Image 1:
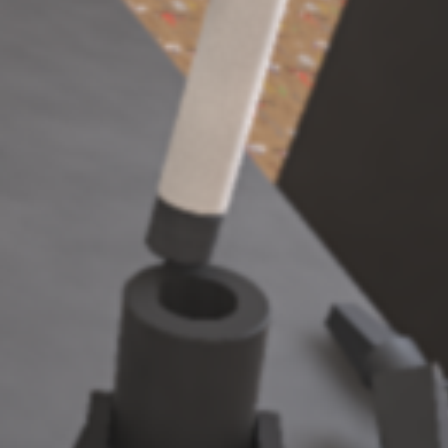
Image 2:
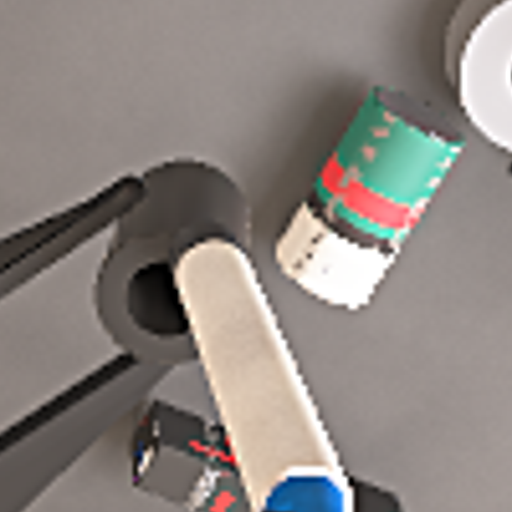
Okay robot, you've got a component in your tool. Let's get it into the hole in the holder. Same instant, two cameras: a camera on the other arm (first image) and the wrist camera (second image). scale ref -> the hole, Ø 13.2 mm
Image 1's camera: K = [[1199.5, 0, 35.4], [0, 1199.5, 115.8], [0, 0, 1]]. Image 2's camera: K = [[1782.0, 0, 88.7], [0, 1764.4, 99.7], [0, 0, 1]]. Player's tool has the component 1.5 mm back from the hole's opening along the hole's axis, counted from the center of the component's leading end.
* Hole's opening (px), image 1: x=196, y=297
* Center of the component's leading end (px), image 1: x=176, y=254
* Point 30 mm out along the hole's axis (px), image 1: x=218, y=123
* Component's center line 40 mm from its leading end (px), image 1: x=241, y=22
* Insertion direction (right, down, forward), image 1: [-0.05, 0.92, 0.40]
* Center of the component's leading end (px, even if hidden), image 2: x=203, y=251
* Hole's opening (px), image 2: x=166, y=299
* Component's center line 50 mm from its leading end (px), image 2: x=258, y=390
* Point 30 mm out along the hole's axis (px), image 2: x=147, y=374
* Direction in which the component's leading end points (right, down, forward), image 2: [-0.08, -0.29, 0.95]
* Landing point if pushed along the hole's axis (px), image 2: x=204, y=248
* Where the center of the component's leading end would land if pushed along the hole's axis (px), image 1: x=175, y=262
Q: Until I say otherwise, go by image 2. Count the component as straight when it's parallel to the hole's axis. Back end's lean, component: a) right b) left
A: a
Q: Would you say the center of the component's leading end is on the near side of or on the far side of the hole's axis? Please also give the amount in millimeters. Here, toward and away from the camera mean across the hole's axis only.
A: Near side, 10.1 mm
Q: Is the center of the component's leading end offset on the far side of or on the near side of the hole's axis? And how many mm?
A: Near side, 10.1 mm
